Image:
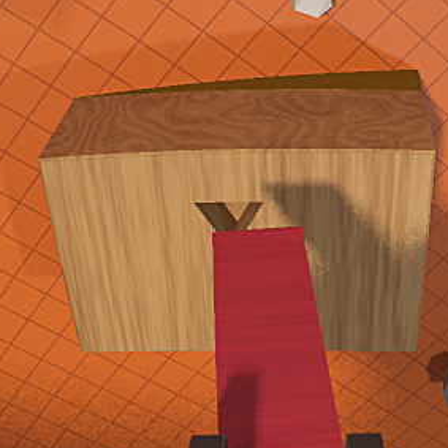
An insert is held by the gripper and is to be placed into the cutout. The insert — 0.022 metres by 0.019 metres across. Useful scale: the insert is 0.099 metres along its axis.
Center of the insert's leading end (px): x=257, y=249
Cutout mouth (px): x=229, y=219
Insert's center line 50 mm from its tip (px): x=271, y=376
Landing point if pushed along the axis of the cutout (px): x=270, y=146
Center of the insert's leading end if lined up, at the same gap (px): x=210, y=331

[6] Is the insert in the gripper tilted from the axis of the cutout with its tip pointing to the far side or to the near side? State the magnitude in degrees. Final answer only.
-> Far side, 3°
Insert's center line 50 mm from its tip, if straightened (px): x=242, y=383
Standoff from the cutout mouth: 0.059 m

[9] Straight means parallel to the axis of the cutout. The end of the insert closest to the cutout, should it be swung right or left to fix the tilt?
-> It should be swung right.

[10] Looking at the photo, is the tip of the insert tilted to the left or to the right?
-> To the left.

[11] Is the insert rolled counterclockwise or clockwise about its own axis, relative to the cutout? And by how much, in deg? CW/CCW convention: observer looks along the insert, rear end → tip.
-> 0°

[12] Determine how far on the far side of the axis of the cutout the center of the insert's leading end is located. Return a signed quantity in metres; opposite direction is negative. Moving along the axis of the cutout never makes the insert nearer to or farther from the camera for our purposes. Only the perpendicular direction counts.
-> -0.029

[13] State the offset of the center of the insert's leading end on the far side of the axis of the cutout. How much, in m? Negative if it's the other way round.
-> -0.029
